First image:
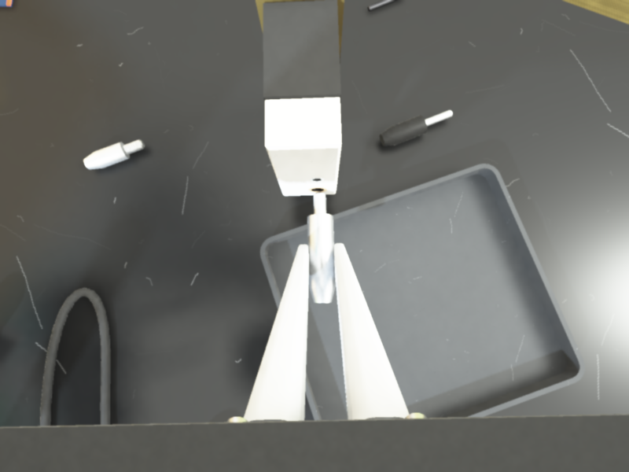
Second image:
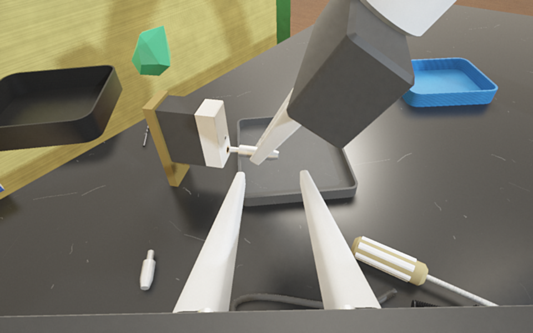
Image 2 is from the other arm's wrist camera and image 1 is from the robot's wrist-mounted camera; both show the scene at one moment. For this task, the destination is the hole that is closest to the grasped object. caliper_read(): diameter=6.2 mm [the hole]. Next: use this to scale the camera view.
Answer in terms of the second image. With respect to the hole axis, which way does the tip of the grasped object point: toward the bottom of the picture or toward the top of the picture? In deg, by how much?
0°

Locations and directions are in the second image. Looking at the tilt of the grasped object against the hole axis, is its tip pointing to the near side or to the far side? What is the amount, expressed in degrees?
0°

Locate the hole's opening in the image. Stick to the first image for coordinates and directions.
(317, 189)

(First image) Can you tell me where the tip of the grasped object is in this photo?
(319, 193)

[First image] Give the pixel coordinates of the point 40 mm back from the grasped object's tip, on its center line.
(322, 280)

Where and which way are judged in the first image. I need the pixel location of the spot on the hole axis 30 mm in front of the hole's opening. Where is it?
(319, 254)

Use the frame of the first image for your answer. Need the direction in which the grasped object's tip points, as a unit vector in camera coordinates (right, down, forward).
[-0.03, -0.99, 0.16]

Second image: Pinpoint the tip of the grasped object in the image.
(229, 149)

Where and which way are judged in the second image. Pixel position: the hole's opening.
(227, 149)

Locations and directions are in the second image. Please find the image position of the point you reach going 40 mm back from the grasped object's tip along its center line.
(268, 154)

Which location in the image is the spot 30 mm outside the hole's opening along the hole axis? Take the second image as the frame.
(256, 153)

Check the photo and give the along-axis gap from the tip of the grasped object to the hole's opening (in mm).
1.7 mm

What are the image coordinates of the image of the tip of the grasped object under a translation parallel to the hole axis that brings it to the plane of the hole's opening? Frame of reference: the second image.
(227, 149)

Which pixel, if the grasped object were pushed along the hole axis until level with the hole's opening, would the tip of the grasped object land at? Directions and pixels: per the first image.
(319, 189)
